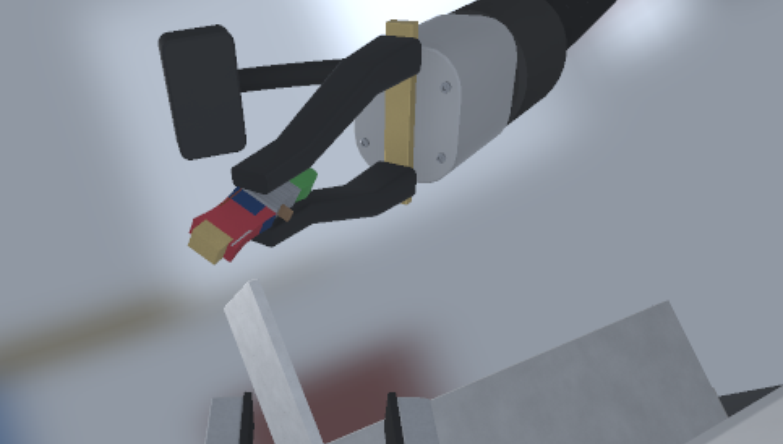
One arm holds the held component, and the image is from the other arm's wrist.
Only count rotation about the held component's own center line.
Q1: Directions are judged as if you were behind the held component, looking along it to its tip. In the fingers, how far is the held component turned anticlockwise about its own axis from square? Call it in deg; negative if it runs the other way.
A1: 28
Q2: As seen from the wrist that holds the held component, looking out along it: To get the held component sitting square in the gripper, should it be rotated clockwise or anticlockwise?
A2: clockwise
